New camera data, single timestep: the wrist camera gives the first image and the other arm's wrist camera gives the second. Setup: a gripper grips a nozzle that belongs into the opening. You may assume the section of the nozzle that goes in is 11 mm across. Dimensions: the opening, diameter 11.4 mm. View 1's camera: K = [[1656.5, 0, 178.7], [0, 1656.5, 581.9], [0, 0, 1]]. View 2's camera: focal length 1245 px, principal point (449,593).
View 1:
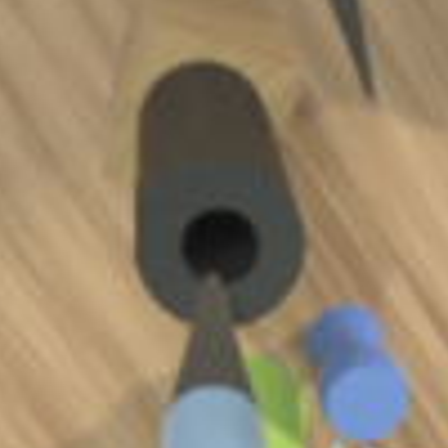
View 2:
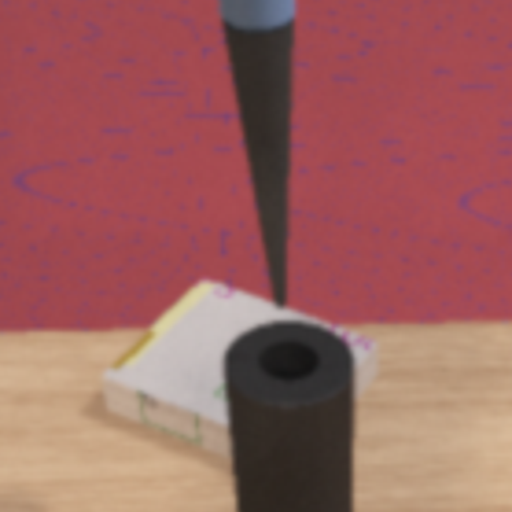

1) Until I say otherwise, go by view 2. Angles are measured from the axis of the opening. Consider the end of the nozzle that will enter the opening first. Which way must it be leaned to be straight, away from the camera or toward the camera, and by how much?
Away from the camera, 3°

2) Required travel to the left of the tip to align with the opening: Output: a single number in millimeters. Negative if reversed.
-1.2

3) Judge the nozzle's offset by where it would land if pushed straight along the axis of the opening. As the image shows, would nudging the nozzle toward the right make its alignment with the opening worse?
No

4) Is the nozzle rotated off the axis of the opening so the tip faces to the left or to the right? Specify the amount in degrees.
right, 1°

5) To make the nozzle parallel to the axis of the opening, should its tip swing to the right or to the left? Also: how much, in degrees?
left, 1°

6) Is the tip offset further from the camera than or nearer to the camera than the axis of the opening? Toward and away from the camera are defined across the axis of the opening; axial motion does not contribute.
further

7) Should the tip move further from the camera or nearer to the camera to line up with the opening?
nearer
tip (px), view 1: (212,281)
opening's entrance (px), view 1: (219,247)
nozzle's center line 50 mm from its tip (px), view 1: (213,425)
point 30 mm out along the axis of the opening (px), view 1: (229,308)
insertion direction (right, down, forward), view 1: [-0.02, -0.44, 0.90]
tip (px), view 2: (280,305)
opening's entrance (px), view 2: (289,360)
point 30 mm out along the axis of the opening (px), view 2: (283,222)
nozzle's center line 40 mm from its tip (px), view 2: (263,92)
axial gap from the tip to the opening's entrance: 11.2 mm
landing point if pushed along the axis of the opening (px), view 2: (282,353)
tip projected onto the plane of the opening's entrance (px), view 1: (209,259)
